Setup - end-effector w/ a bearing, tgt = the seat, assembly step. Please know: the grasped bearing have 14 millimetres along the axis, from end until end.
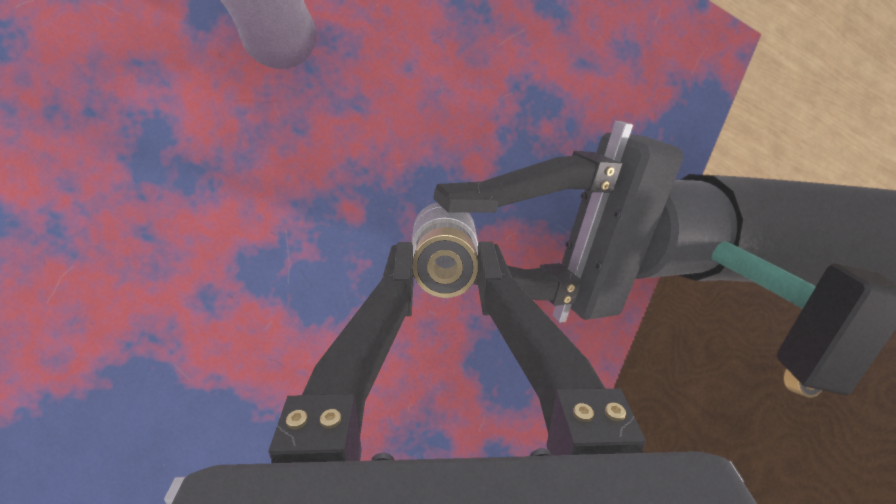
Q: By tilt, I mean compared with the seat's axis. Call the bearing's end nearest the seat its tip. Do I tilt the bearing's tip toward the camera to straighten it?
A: Yes.
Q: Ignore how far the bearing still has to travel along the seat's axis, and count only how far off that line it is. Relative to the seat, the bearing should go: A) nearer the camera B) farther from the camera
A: B
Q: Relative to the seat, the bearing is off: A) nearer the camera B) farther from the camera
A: A
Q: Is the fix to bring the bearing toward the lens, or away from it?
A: Away from the lens, 3.9 mm.
